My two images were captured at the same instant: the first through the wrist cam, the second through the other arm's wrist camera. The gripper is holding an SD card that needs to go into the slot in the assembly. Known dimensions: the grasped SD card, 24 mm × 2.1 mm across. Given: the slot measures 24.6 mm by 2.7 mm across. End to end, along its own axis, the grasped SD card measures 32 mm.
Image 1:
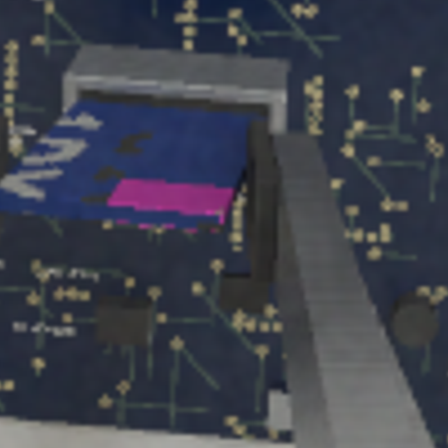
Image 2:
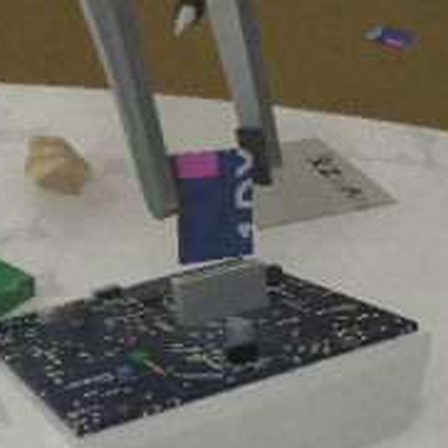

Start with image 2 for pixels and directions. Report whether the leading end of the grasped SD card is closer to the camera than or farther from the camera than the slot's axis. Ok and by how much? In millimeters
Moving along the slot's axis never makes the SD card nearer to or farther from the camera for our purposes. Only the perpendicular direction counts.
0.0 mm
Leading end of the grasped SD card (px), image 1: (171, 116)
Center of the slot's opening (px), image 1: (173, 107)
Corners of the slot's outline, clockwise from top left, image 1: (77, 89), (271, 105), (270, 125), (76, 109)
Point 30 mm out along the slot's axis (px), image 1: (144, 203)
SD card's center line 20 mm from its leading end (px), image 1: (133, 171)
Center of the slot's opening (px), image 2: (217, 269)
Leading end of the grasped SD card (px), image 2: (216, 259)
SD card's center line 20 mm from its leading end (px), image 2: (215, 191)
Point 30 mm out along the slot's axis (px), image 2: (204, 169)
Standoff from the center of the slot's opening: 3.1 mm
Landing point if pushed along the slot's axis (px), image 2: (217, 269)
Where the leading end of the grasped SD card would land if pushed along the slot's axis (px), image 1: (174, 107)
